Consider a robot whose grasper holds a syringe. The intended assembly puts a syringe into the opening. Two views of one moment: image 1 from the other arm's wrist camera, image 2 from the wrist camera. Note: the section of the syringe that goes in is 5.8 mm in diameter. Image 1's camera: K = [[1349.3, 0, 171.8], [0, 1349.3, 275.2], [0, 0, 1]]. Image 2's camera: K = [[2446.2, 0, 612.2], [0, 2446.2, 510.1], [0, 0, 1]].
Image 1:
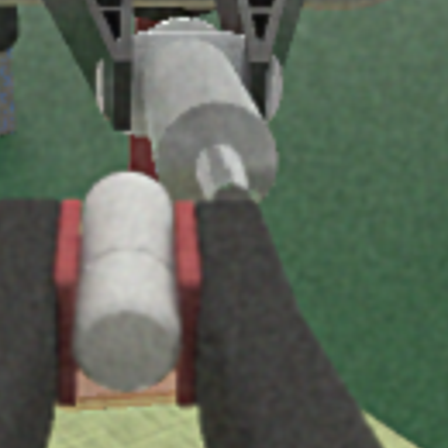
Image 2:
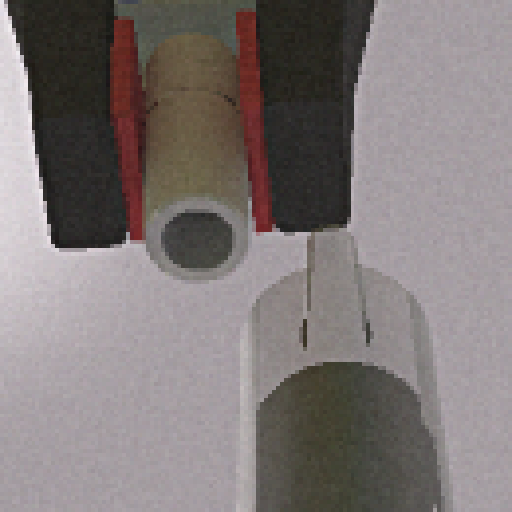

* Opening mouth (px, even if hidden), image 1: (127,211)
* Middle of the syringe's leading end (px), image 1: (231,203)
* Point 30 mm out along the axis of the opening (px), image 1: (128,114)
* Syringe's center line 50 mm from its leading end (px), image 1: (200,118)
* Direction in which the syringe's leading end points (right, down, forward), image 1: [0.05, 0.30, -0.95]
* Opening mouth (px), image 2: (198,240)
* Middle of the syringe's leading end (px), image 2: (331,249)
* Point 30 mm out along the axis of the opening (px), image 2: (204,445)
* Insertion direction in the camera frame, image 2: [-0.14, -0.64, 0.76]
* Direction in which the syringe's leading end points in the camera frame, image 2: [-0.12, -0.50, 0.86]
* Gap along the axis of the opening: 4 mm
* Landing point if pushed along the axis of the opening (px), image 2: (328,223)
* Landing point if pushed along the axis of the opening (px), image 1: (233,219)

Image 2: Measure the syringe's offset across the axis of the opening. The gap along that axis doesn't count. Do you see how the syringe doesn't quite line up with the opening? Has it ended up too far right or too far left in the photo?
It's ended up too far right.

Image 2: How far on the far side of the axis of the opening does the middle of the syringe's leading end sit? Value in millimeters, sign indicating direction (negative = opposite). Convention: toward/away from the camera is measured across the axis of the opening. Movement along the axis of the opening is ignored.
-1

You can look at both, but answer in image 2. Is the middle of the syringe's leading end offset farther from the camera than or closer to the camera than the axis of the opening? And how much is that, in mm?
Closer, 1 mm

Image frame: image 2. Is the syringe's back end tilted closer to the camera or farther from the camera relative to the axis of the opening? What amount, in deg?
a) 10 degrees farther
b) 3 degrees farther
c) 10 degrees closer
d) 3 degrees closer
c

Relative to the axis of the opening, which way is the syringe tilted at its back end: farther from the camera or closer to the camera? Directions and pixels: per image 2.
Closer

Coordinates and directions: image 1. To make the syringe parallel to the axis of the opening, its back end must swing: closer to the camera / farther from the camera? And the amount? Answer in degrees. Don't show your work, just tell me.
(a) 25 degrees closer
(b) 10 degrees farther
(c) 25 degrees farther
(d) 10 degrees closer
d

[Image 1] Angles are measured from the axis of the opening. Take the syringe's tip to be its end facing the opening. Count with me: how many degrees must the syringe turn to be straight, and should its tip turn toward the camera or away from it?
10 degrees, away from the camera.
